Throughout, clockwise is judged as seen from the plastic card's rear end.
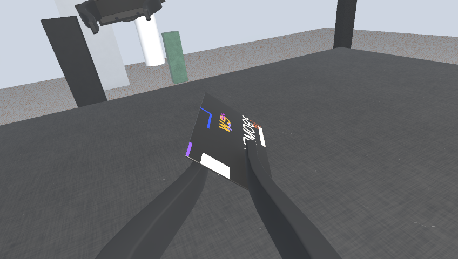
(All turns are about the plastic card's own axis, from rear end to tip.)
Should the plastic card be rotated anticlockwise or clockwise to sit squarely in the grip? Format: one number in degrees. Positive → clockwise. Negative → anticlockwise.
-31
